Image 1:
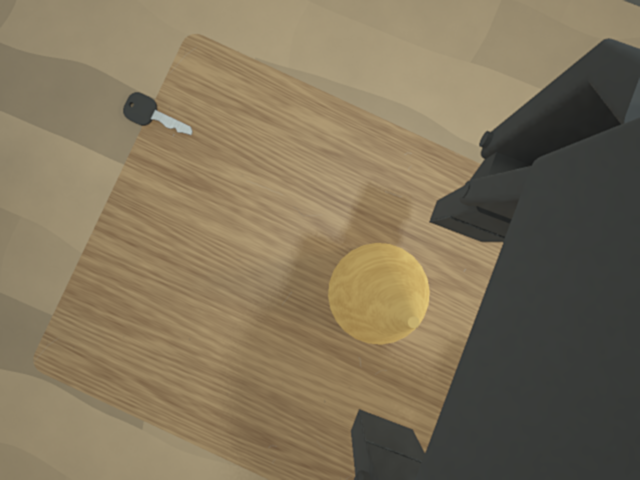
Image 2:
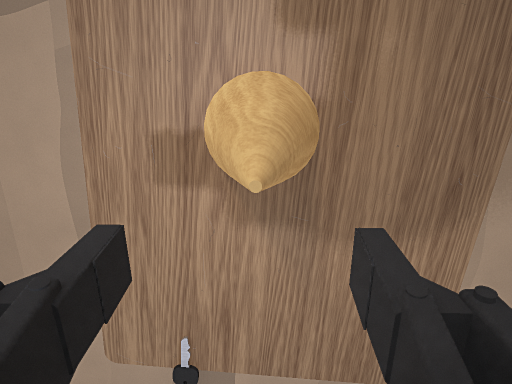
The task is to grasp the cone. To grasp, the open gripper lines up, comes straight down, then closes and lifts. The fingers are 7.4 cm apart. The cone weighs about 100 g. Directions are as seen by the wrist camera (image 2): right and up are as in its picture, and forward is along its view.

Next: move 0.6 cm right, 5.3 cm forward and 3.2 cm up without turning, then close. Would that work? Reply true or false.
true

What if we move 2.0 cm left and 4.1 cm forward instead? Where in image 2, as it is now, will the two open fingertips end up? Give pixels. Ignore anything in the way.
[114, 238] and [281, 240]

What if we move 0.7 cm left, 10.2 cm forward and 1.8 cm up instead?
[175, 195] and [297, 197]

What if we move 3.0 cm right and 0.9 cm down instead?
[219, 280] and [444, 284]

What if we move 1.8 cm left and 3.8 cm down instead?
[74, 367] and [296, 373]
